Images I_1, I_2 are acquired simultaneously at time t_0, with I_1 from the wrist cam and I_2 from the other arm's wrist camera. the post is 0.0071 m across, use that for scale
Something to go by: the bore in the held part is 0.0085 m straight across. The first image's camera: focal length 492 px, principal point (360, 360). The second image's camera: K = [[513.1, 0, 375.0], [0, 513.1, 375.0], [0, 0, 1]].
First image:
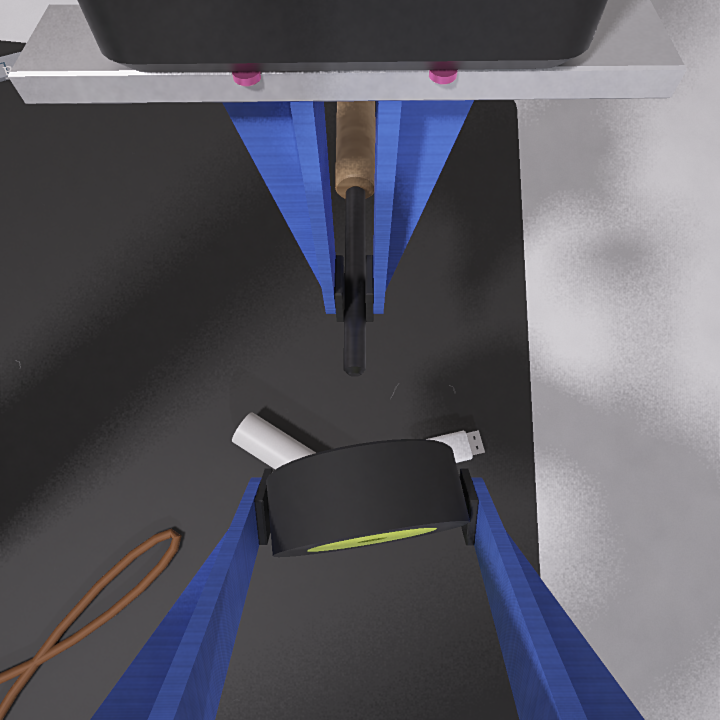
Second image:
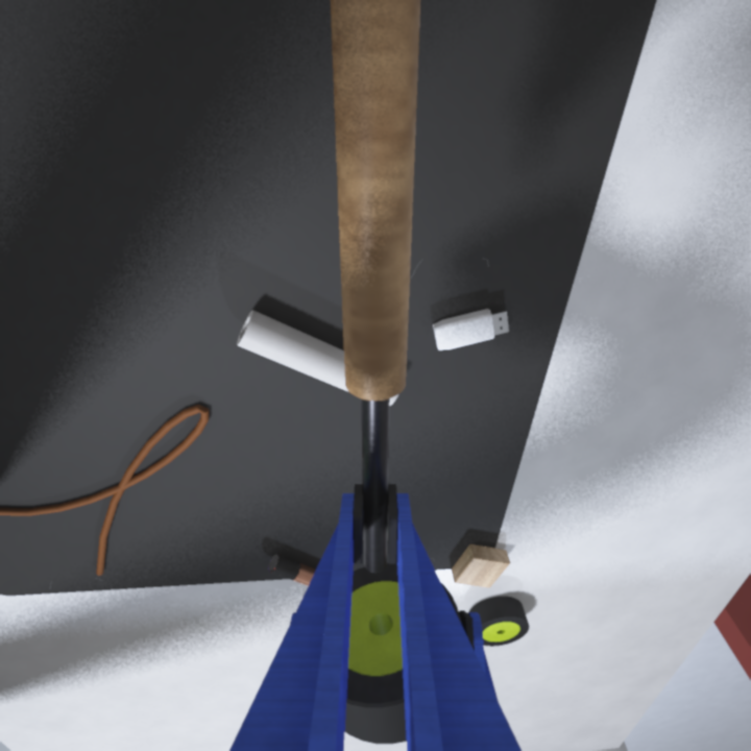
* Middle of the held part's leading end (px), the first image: (360, 465)
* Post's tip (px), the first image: (354, 374)
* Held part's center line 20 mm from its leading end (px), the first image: (371, 537)
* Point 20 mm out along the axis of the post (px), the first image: (354, 438)
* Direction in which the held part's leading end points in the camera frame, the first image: [-0.16, -0.90, 0.40]
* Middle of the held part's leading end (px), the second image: (380, 624)
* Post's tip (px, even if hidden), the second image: (375, 566)
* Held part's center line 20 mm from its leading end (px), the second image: (389, 660)
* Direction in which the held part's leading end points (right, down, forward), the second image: [-0.16, -0.87, -0.46]
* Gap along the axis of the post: 28.3 mm
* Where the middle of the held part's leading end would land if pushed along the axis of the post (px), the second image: (381, 572)
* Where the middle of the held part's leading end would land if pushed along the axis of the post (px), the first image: (360, 373)
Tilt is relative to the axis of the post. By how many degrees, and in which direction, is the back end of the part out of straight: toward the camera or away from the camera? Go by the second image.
5°, toward the camera
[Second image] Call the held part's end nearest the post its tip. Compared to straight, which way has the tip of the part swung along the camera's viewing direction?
Away from the camera
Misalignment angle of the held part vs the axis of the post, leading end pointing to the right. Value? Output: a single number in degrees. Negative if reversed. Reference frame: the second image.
-9
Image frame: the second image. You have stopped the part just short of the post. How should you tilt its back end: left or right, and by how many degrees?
Left, 9°
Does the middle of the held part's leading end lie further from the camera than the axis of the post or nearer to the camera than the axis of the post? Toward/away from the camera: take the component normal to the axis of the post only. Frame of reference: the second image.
Nearer
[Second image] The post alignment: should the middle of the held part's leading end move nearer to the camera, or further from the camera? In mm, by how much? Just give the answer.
Further, 2.1 mm
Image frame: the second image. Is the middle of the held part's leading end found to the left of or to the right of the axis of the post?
Right
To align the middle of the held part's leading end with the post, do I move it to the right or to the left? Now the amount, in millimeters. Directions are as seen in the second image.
Left, 1.9 mm
